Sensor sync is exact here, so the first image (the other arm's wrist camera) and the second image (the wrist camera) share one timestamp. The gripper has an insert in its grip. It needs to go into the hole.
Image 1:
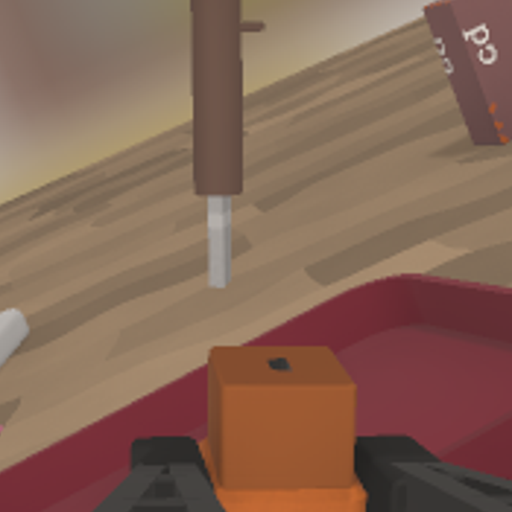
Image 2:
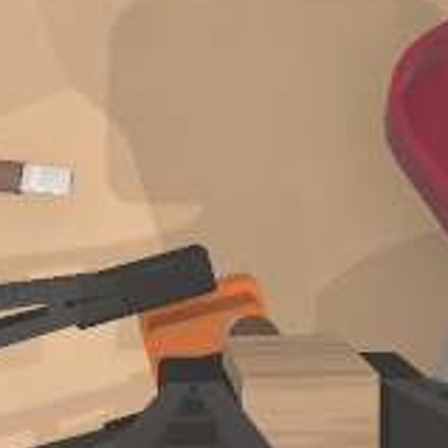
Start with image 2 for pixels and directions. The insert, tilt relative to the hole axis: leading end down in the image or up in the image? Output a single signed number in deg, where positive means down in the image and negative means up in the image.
2

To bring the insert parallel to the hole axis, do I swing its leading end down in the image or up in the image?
Up

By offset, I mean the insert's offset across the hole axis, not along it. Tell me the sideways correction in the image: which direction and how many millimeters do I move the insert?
Left, 4.0 mm

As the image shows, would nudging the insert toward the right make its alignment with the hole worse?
Yes

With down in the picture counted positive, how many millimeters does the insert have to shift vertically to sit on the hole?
7.6 mm

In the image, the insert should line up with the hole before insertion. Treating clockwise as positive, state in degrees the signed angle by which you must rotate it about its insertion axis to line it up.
-14°

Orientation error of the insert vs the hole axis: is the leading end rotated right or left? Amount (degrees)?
1° left

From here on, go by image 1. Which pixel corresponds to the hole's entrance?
(278, 364)

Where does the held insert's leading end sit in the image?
(219, 283)

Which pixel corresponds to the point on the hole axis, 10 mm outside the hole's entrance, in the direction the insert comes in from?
(281, 278)

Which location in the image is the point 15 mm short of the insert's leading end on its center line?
(218, 154)

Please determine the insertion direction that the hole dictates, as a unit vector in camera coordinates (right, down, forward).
[0.00, 0.97, 0.23]

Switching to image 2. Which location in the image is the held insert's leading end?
(245, 322)

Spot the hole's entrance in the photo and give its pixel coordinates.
(215, 359)

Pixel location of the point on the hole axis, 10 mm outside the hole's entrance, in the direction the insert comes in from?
(219, 373)

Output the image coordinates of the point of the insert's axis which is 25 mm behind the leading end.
(264, 352)

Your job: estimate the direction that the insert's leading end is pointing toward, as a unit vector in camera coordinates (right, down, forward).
[-0.03, -0.11, 0.99]

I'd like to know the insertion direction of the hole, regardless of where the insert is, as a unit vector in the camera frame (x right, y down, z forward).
[-0.02, -0.14, 0.99]

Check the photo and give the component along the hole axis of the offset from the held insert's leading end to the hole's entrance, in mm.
8.3

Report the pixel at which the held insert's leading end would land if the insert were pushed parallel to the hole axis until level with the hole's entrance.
(240, 313)

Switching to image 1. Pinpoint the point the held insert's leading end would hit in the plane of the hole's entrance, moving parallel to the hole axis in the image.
(218, 352)

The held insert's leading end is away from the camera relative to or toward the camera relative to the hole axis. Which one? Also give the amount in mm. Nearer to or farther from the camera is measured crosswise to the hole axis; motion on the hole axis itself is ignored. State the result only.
5.0 mm away

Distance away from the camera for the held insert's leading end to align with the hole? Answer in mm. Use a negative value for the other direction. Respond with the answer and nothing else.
-5.0

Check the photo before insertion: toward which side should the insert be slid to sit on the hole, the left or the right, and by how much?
The right, 7.0 mm
